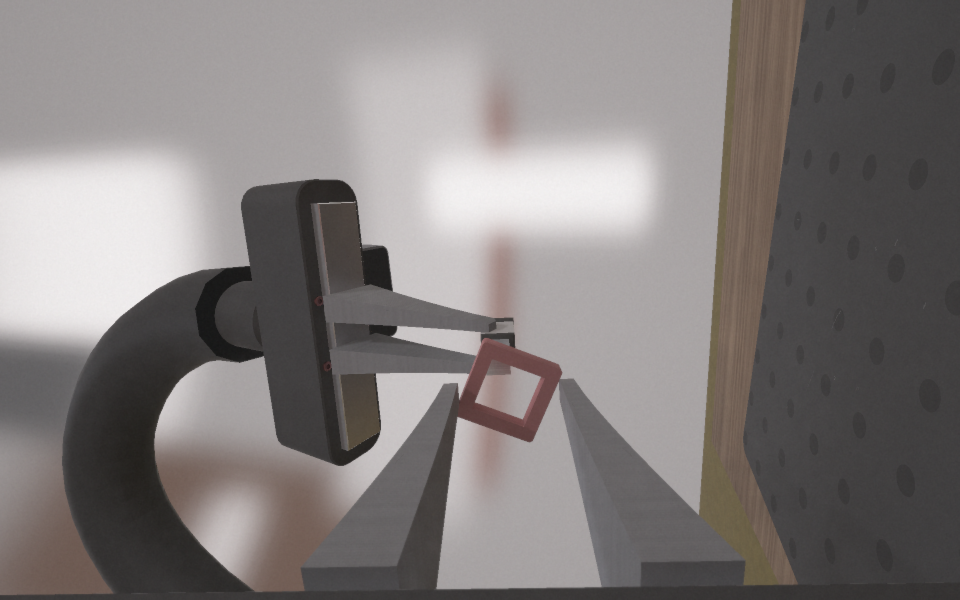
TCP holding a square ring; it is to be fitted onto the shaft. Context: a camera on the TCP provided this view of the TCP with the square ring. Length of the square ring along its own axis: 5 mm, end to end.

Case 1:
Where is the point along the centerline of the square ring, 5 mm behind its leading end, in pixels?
(508, 393)
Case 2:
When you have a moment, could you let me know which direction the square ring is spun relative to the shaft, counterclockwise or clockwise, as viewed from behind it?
Clockwise
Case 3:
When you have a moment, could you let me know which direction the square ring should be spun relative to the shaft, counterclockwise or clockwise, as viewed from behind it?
Counterclockwise
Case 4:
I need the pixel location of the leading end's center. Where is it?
(507, 386)
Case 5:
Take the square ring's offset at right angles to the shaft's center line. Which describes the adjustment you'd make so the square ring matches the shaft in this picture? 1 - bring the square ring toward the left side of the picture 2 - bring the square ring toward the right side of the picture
1
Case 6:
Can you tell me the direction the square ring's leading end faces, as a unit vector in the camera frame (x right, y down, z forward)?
[0.02, -0.20, 0.98]
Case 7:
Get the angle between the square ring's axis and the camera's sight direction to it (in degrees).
23
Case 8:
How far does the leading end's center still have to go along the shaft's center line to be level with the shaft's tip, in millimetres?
25 mm
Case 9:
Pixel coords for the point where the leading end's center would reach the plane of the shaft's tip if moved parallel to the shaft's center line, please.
(506, 361)
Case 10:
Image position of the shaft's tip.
(498, 363)
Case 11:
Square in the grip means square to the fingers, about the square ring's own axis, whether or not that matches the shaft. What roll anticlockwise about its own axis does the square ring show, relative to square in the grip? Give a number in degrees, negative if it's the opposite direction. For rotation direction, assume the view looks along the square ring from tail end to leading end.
-24
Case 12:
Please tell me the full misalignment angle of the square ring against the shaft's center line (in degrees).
1
